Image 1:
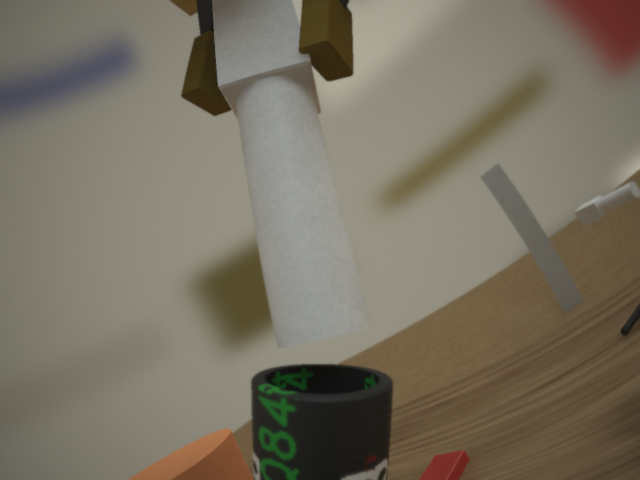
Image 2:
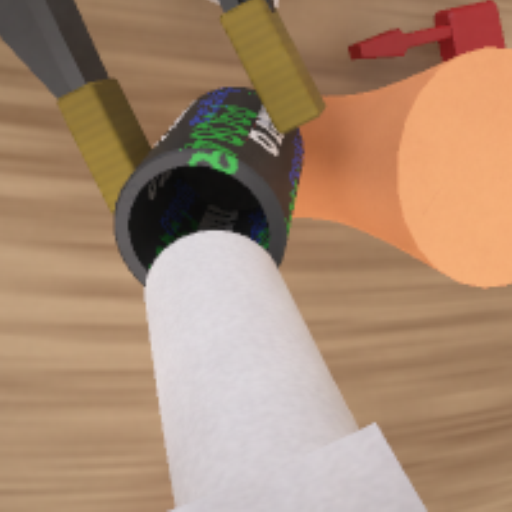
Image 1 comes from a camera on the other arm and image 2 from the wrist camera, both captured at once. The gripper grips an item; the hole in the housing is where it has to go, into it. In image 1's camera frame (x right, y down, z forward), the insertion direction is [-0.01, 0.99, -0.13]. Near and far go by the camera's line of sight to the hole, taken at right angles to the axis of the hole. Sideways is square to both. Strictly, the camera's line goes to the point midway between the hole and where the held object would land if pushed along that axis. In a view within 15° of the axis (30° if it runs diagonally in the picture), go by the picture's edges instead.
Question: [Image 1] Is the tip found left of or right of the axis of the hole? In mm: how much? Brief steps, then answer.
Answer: Tip at (325, 338), hole at (322, 377)
Gap along the axis ≈ 5.4 mm
Pushed straight in, it lands at (324, 368)
Its miss has a component of 2.3 px right
Scale that way ≈ 6.13 px/mm
Offset = 2.3 / 6.13 = 0.4 mm
=> right, 0.4 mm
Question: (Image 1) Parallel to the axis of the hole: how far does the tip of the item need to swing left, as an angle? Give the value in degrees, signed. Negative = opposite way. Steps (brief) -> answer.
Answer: Tip at (325, 338)
50 mm back along its center line: (274, 99)
If it were straight, that would be at (327, 75)
The difference has a component of 55.6 px left
At about 4.82 px/mm, that's 55.6 / 4.82 = 11.5 mm
Its tail end leans asin(11.5 / 50) = 13° that way, so its tip points right
=> +13
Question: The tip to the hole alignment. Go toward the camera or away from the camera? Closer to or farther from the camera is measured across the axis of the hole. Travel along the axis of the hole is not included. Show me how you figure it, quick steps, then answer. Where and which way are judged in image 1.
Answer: Image 1: tip at (325, 338), hole at (322, 377)
Image 2: tip at (213, 293), hole at (198, 232)
Let g be the gap along the axis, d the offset away from image 1's camera, and s the offset to the right in image 1
s ≈ 0.4 mm
In image 1 it looks 6.8 mm out along the axis: 0.97 g + 0.25 d = 6.8
In image 2 it looks 4.8 mm across the axis (right is positive): 0.8 d - 0.61 s = 4.8
Solving: g = 5.4 mm, d = 6.3 mm
=> toward
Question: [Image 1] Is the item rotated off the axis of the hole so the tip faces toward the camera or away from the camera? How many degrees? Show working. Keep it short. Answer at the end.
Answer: If it were straight, the item would be seen about 82° from end-on
It's seen about 90° from end-on
Its tail end leans 90 - 82 = 8° away from the camera, so its tip points toward the camera
=> toward, 8°
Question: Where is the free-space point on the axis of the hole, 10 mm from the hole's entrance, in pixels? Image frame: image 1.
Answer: (323, 314)
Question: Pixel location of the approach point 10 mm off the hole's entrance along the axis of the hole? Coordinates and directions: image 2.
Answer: (183, 262)
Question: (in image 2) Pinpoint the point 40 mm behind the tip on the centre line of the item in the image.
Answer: (276, 488)
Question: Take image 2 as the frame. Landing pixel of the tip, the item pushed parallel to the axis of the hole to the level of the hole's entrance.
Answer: (220, 276)
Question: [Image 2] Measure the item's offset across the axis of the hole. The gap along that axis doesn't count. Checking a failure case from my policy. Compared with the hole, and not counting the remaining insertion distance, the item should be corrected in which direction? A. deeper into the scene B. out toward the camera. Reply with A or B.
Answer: B
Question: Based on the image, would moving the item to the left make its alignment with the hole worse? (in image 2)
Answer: No
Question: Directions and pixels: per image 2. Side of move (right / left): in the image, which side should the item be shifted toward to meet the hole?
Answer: Left
